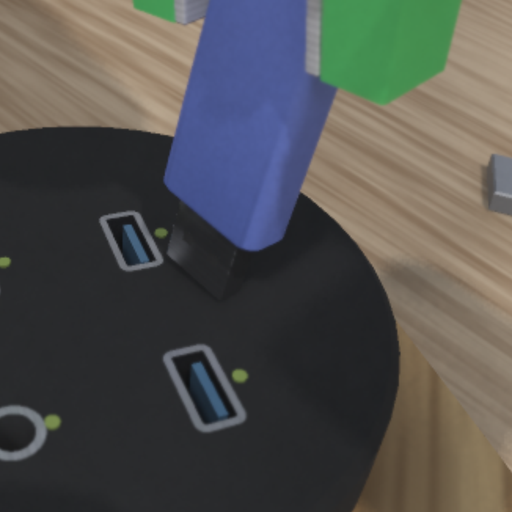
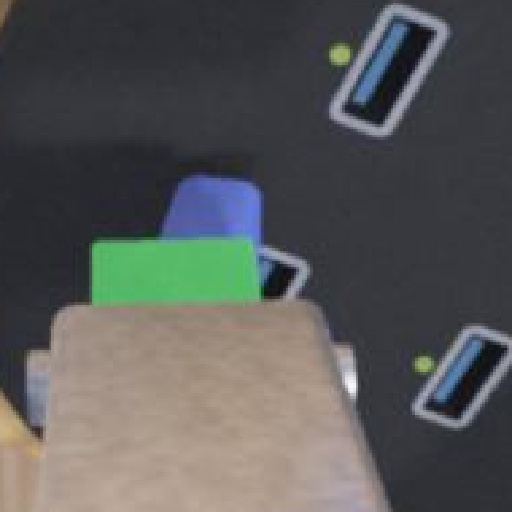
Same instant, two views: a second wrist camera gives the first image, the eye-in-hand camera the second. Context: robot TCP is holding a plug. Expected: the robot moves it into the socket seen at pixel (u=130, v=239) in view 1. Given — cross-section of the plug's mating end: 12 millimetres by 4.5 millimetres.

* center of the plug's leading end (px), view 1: (202, 272)
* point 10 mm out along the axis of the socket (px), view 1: (131, 187)
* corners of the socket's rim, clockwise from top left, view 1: (105, 219), (133, 214), (156, 261), (127, 266)
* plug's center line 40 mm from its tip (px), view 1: (276, 30)
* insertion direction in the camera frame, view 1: [-0.13, 0.76, 0.63]
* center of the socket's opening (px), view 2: (257, 301)
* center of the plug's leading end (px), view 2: (234, 202)
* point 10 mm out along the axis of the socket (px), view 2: (255, 359)
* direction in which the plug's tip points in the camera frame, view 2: [0.20, -0.50, 0.85]
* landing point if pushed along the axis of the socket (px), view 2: (235, 197)
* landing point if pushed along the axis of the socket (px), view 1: (202, 277)
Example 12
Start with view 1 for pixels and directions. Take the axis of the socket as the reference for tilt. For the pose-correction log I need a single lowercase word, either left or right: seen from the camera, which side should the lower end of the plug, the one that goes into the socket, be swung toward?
right
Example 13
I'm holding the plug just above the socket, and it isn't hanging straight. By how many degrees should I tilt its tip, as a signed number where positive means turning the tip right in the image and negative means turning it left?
9°
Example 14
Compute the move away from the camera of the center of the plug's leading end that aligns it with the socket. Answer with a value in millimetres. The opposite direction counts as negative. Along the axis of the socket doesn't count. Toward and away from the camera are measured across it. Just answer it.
8.1
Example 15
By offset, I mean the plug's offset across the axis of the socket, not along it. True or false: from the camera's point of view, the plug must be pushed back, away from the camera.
True
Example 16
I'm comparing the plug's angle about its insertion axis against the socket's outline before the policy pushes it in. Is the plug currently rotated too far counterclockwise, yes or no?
Yes.
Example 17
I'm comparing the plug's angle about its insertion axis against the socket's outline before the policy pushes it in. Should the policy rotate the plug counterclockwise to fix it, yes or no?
No.
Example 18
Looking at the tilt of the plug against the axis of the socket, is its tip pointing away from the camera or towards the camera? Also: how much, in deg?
0 degrees
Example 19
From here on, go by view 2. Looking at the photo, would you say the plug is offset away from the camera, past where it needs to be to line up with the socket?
No
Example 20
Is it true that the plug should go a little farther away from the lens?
Yes
